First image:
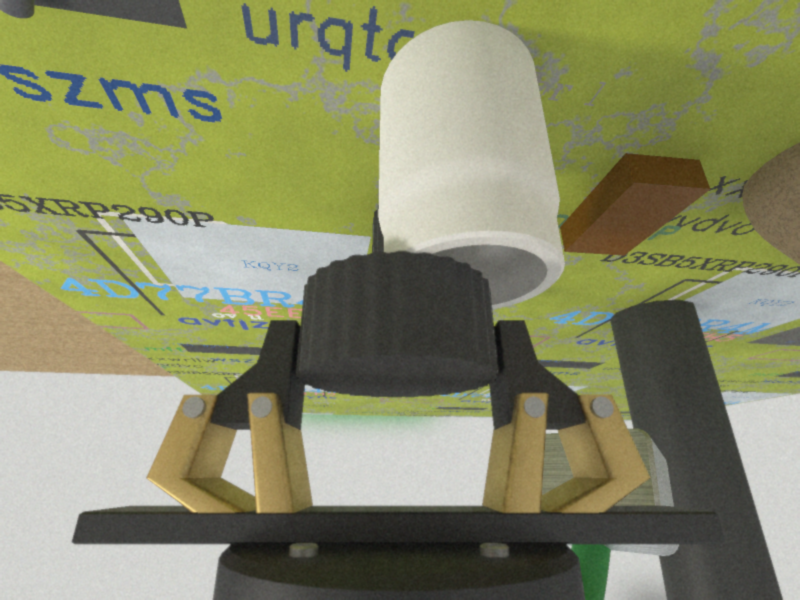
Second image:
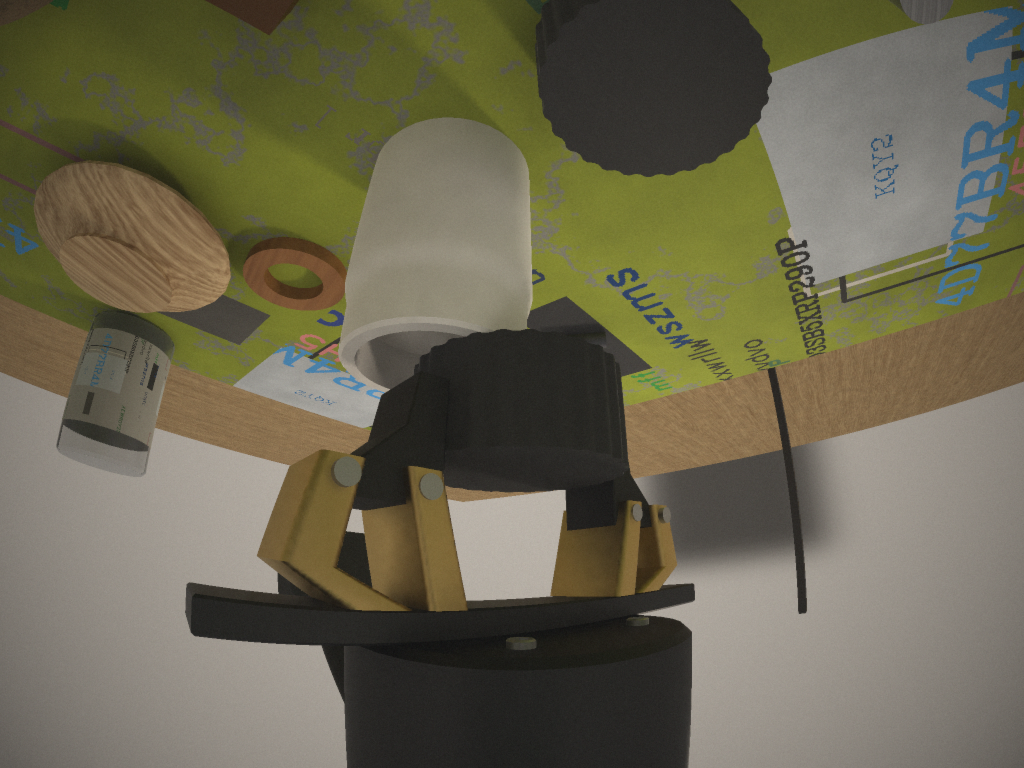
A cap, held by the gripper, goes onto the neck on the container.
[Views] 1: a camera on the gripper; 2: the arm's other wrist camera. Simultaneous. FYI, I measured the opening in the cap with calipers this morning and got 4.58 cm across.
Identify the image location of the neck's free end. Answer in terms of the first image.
(471, 281)
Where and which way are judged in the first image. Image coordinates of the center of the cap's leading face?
(396, 295)
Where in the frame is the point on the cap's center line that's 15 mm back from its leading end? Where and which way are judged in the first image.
(397, 348)
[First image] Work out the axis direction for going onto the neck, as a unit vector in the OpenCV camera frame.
[0.00, -0.92, 0.39]
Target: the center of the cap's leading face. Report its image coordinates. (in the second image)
(517, 379)
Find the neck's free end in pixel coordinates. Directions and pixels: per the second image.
(431, 369)
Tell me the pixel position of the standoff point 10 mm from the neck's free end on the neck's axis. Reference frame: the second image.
(429, 409)
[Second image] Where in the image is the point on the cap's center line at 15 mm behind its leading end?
(517, 438)
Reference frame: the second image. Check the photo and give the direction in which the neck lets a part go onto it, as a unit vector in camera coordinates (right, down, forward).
[0.00, -0.92, 0.39]
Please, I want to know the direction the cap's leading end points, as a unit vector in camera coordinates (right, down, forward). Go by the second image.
[0.00, -0.92, 0.39]
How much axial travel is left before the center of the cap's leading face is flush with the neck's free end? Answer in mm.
0.1 mm
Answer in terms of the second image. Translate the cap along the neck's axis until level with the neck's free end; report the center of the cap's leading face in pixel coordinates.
(517, 379)
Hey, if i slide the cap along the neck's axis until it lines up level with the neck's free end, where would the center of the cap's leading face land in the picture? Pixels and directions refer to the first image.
(396, 295)
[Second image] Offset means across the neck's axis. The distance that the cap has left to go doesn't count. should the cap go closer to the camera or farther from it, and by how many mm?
closer to the camera, 4.1 mm
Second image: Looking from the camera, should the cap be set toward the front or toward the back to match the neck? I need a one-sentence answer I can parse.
It should be set toward the front.
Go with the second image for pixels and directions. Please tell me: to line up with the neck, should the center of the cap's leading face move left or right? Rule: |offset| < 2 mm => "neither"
left
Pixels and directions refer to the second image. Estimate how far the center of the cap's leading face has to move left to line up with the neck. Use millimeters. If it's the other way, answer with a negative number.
20.6
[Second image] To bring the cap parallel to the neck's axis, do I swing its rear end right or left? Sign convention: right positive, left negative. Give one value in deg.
0
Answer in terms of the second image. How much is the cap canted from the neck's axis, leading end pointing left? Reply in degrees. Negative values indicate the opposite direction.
0
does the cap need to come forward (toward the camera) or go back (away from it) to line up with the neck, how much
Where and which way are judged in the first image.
forward, 7.0 mm
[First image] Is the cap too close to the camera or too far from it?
Too far
